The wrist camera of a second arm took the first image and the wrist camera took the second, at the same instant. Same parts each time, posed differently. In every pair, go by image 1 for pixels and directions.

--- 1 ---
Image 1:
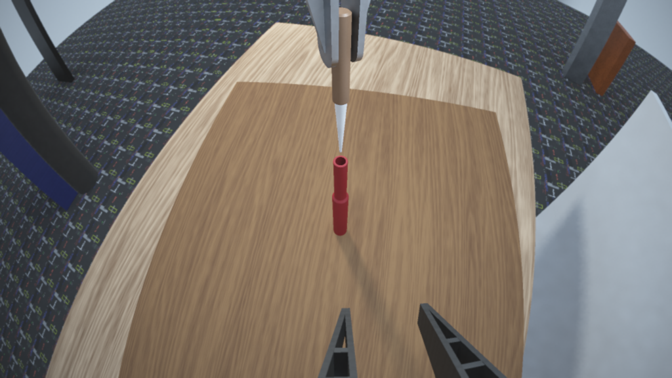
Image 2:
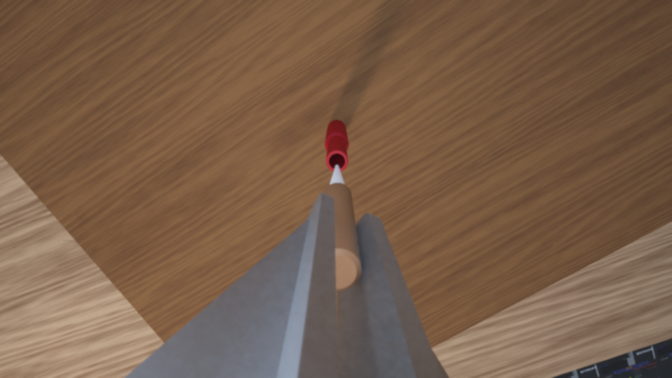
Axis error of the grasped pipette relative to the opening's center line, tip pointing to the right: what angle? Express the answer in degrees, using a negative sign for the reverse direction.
0.0
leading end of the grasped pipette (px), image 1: (340, 151)
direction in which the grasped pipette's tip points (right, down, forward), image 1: [0.01, 0.52, 0.85]
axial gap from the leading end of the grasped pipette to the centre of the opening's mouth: 11 mm

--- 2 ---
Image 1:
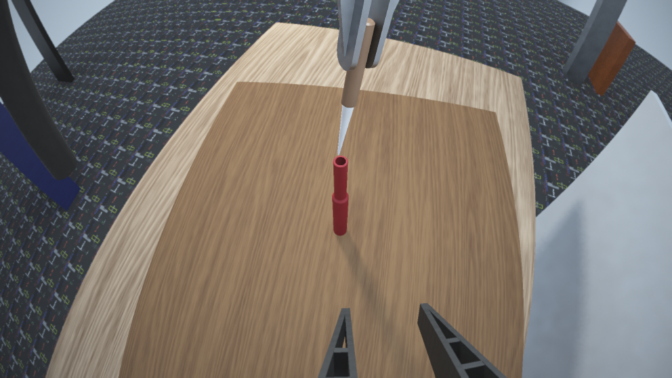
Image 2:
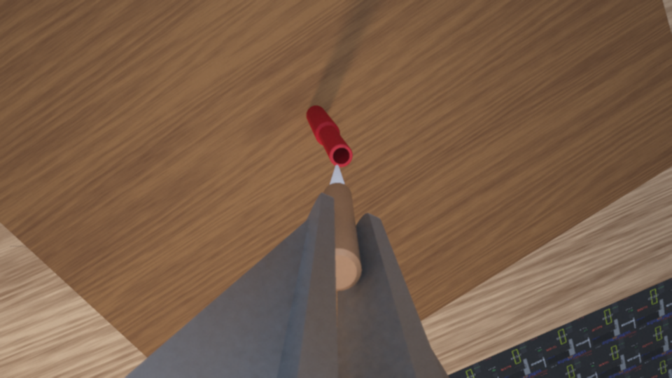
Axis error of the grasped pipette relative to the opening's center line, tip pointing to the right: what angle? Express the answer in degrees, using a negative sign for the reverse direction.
-7.9
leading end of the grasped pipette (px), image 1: (338, 154)
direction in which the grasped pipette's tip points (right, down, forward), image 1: [-0.13, 0.57, 0.81]
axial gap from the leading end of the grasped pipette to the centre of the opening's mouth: 2 mm
